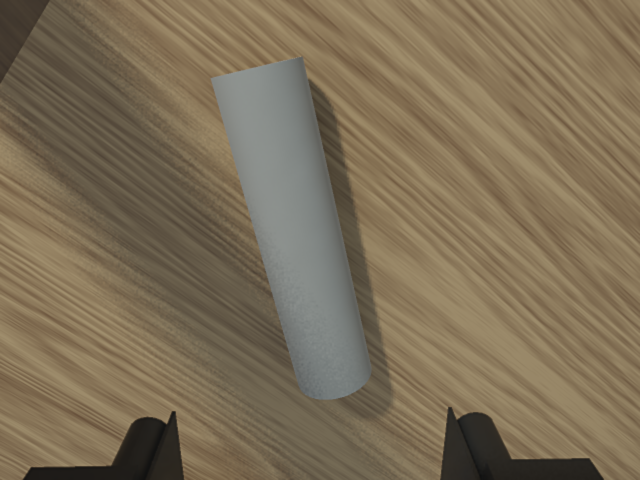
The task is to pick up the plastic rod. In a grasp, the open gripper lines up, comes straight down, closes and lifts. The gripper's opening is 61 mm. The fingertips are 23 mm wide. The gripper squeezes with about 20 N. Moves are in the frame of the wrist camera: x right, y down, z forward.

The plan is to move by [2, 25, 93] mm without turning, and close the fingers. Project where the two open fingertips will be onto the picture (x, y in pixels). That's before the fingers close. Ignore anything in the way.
[248, 416] and [393, 414]

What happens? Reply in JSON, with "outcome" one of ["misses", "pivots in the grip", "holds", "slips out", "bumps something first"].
{"outcome": "misses"}

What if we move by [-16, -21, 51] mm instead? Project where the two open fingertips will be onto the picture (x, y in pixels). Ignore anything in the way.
[174, 322] and [357, 320]

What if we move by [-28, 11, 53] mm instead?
[141, 416] and [322, 414]
